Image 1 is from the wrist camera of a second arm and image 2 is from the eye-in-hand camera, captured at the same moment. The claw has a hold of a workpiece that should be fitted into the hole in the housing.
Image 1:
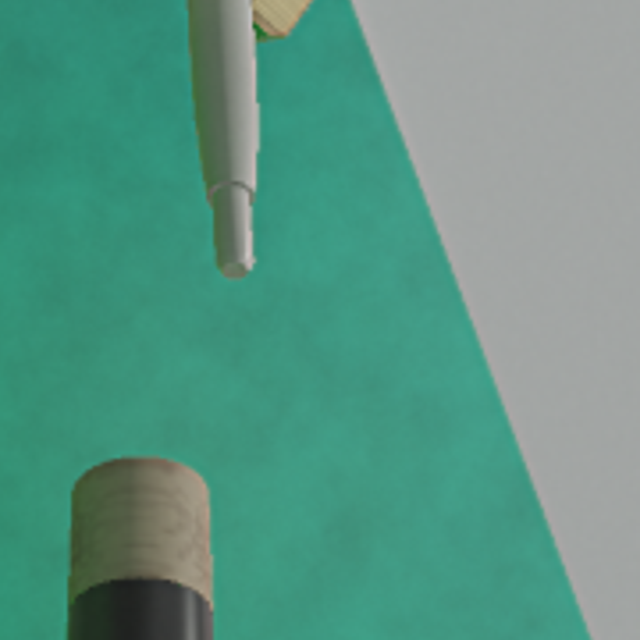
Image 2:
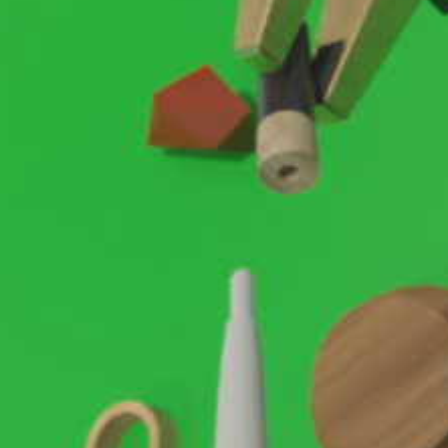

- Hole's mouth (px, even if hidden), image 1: [139, 496]
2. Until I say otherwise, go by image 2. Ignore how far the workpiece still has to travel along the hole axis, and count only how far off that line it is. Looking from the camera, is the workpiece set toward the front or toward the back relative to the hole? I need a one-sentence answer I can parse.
It is set toward the front.
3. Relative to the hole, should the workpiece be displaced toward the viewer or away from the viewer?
Away from the viewer
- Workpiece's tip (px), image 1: [234, 271]
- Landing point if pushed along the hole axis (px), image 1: [249, 514]
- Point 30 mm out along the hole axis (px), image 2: [294, 311]
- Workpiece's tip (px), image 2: [243, 274]
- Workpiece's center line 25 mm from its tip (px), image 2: [242, 420]
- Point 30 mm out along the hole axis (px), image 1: [139, 224]
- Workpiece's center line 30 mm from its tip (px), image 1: [222, 61]
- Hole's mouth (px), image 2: [288, 173]
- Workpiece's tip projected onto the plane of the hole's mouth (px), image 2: [244, 154]
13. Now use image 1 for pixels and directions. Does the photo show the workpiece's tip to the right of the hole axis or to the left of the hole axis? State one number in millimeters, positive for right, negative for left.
8.9
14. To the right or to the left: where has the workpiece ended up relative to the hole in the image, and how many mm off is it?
To the right, 8.9 mm
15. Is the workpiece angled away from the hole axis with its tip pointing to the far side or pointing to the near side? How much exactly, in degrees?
0 degrees
